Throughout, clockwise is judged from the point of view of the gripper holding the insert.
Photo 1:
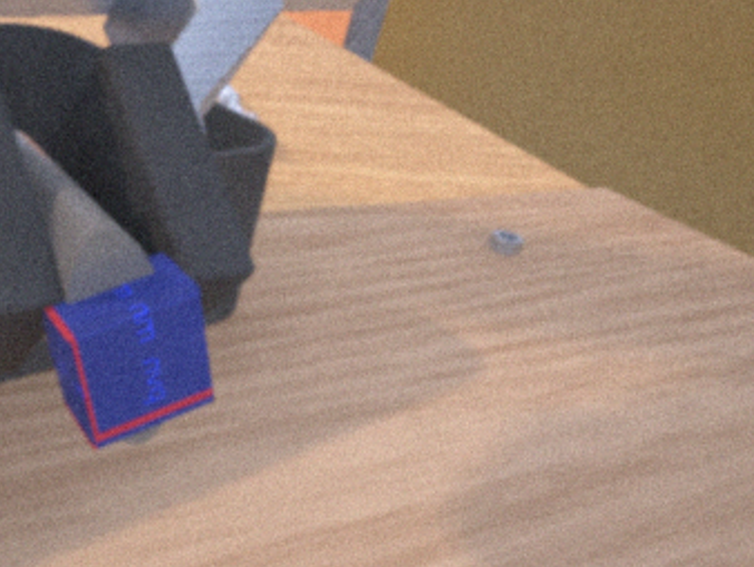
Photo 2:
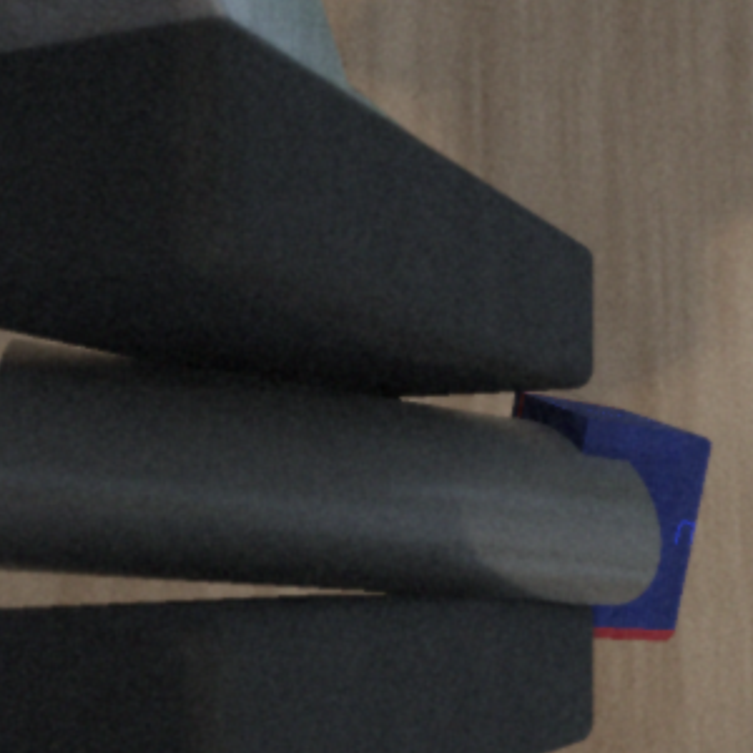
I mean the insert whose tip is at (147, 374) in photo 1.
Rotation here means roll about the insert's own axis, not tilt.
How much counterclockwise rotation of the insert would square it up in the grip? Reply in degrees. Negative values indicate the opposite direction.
+15
